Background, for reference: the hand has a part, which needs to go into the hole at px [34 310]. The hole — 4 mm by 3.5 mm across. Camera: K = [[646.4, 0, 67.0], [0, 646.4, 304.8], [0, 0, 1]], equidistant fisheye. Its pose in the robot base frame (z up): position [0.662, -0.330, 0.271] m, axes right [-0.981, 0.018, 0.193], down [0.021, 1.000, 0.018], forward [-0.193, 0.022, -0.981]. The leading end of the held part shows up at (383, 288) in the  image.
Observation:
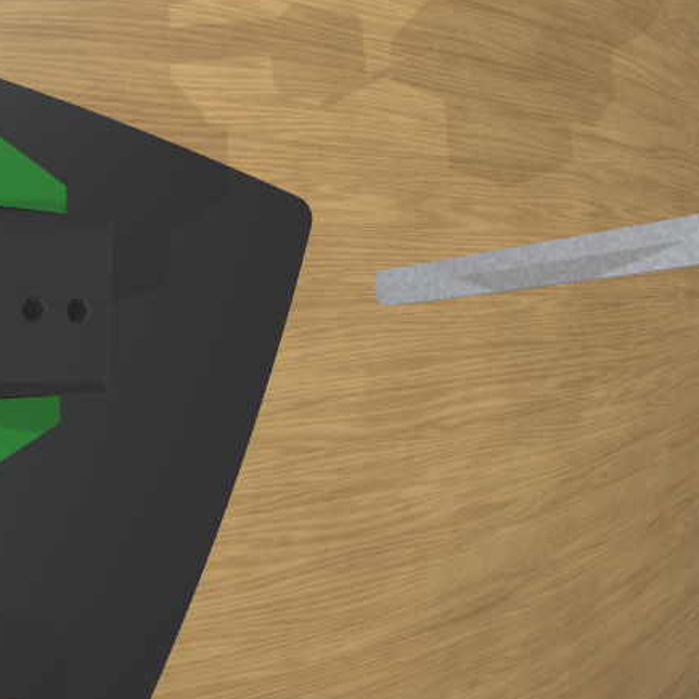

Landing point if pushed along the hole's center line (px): (52, 292)
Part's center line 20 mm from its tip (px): (624, 252)
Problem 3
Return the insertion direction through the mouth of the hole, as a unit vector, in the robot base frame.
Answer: [0.25, 0.00, -0.97]
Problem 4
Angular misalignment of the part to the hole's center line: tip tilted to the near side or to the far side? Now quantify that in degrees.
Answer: 0°
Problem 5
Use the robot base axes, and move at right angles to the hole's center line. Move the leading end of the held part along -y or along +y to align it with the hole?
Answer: +y
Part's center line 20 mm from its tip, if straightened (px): (626, 287)
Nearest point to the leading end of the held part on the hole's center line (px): (359, 326)
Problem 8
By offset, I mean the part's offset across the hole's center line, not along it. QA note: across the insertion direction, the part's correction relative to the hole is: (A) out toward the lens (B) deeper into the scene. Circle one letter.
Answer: A
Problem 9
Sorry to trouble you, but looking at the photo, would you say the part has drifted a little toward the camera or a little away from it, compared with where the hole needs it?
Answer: away
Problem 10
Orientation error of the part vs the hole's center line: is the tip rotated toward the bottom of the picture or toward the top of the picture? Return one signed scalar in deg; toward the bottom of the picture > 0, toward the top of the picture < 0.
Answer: +6
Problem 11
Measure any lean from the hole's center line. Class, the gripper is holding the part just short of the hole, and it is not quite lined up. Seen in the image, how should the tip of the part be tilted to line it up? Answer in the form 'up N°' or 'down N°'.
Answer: up 6°
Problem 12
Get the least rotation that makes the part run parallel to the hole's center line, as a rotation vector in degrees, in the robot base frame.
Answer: [-6, 0, -2]
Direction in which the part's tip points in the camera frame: [-0.43, 0.09, 0.90]
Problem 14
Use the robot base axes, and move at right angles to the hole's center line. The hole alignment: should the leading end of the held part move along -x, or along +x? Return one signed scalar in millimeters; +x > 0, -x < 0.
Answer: +3.1
